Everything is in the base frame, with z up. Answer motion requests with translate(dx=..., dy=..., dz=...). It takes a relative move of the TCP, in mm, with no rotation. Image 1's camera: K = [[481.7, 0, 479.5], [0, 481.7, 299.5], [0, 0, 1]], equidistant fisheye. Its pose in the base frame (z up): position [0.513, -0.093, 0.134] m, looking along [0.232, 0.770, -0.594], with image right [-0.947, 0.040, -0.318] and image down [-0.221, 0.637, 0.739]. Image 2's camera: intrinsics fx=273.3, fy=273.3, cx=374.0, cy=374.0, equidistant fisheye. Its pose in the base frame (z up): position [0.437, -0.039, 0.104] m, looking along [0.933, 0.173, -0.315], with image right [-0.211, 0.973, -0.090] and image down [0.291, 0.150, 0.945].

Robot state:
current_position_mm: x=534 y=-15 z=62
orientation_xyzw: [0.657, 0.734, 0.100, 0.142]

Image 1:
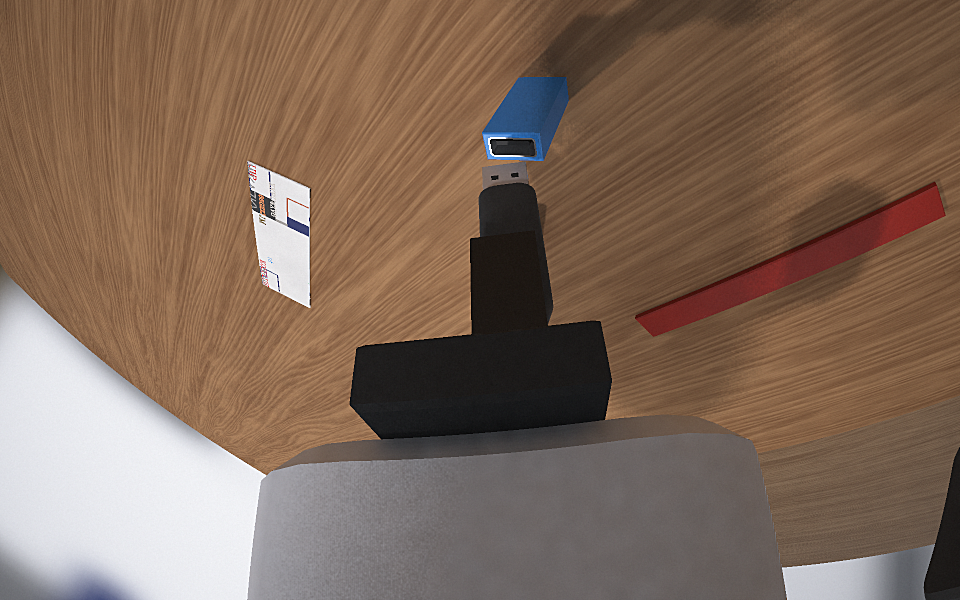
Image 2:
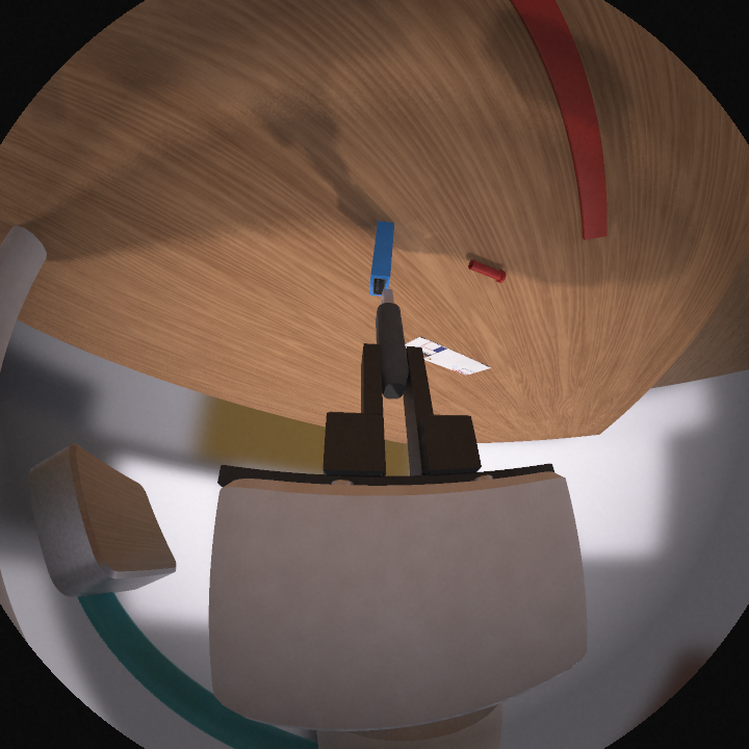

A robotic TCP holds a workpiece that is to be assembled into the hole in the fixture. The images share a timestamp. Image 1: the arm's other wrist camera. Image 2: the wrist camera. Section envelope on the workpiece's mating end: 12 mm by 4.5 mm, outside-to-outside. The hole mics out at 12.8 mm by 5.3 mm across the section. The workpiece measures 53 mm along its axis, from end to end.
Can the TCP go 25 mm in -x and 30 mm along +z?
translate(dx=-25, dy=0, dz=30)
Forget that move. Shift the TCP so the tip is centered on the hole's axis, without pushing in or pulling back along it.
translate(dx=-1, dy=-4, dz=0)
